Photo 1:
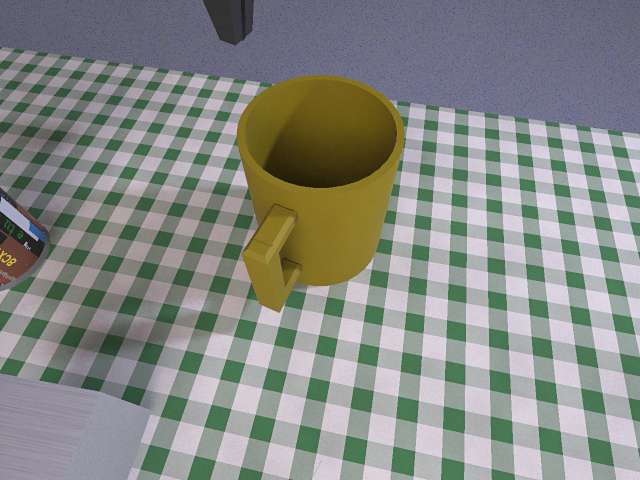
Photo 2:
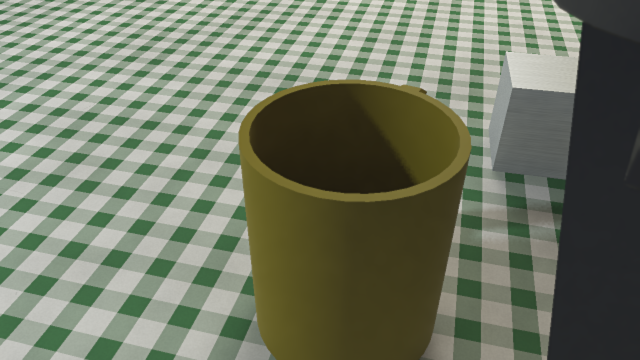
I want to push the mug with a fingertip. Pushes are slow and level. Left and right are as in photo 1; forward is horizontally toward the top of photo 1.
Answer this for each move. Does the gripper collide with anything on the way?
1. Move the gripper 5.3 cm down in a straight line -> No
